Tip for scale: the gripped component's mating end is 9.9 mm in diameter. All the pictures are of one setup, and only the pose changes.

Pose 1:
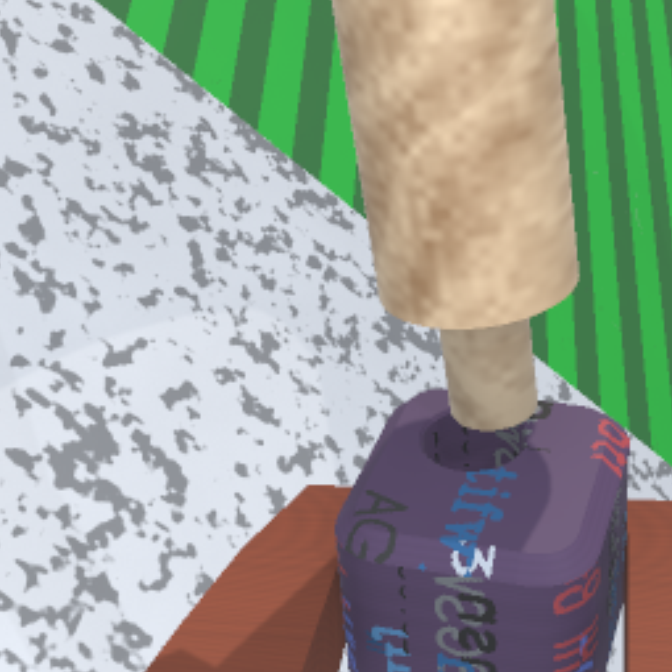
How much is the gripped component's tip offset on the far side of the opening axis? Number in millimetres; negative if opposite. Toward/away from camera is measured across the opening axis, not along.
+3.6
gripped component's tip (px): (494, 408)
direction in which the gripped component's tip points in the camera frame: [0.08, 0.89, 0.45]

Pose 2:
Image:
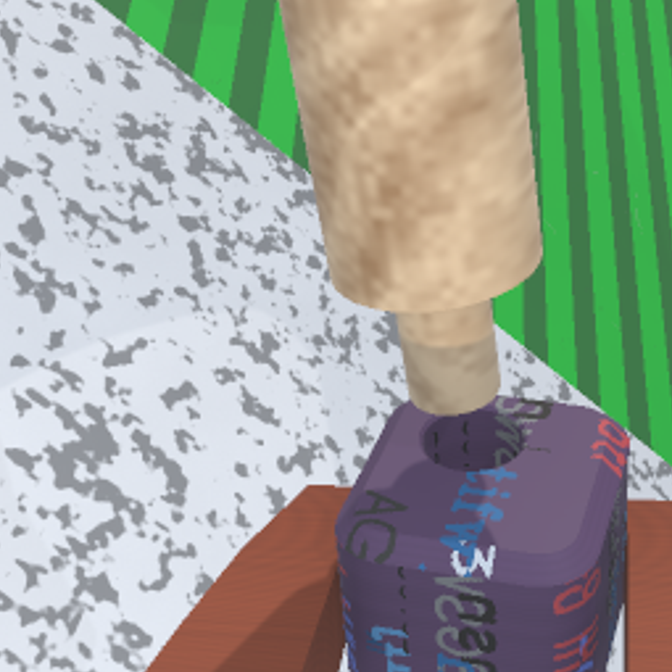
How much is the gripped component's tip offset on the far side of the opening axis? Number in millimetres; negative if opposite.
-2.2
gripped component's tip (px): (455, 390)
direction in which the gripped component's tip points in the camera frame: [0.08, 0.87, 0.49]

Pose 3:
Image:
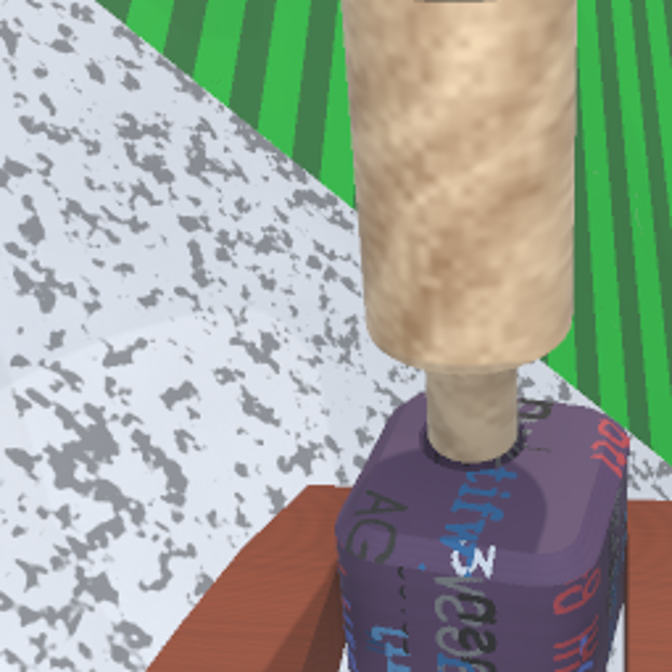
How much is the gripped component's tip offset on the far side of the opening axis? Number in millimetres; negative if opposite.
0.0
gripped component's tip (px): (473, 435)
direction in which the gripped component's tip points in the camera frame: [-0.02, 0.84, 0.54]
